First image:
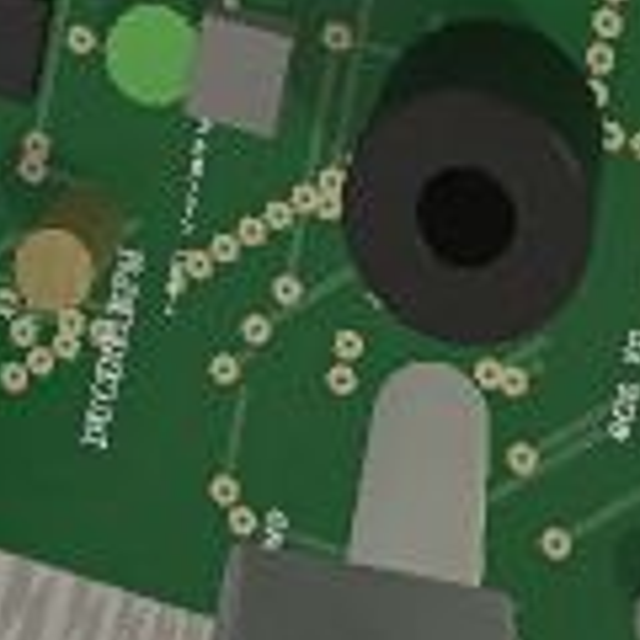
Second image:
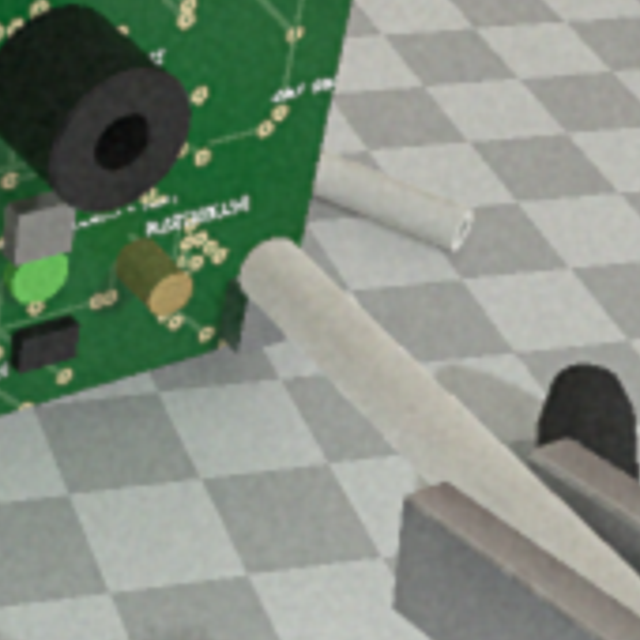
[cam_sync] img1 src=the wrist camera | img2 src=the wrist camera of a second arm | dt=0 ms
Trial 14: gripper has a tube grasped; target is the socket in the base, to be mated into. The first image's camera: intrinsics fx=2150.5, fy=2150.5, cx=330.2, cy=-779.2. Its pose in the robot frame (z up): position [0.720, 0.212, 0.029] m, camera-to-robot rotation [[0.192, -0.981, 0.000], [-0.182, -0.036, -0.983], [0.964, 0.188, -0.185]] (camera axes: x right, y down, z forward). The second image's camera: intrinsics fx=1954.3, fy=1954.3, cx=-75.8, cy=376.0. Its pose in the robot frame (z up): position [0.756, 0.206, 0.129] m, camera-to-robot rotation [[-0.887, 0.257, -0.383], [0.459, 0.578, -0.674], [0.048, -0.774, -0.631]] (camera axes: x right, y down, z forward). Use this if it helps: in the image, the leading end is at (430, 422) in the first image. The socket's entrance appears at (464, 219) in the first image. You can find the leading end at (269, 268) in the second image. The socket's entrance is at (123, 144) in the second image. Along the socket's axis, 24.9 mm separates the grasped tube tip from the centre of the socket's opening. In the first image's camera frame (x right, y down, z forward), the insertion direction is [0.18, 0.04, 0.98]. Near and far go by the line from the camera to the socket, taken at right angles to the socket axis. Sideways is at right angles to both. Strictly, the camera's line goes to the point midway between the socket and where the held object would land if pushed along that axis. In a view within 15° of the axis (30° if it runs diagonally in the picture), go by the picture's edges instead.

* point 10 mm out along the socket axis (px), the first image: (444, 288)
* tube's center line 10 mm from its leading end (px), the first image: (420, 510)
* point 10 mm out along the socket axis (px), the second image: (177, 195)
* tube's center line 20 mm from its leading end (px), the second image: (390, 388)
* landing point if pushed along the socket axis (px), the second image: (125, 133)
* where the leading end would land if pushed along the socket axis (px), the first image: (482, 226)
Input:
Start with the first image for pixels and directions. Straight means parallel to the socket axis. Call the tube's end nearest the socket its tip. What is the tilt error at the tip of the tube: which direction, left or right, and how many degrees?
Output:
Left, 4°
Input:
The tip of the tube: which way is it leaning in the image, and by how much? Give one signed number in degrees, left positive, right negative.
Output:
4°
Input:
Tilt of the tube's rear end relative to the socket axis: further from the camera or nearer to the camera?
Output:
nearer
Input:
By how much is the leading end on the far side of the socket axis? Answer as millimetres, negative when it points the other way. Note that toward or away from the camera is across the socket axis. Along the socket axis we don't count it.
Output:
0
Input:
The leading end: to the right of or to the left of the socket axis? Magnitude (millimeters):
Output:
1 mm right
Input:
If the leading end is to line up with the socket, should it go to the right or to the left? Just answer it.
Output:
left
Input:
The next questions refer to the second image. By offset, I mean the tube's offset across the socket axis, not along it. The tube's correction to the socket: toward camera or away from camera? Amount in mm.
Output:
Away from camera, 1 mm.
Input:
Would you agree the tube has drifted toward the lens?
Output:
Yes
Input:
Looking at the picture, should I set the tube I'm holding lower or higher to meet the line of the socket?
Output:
lower
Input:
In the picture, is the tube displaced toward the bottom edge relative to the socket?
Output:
No
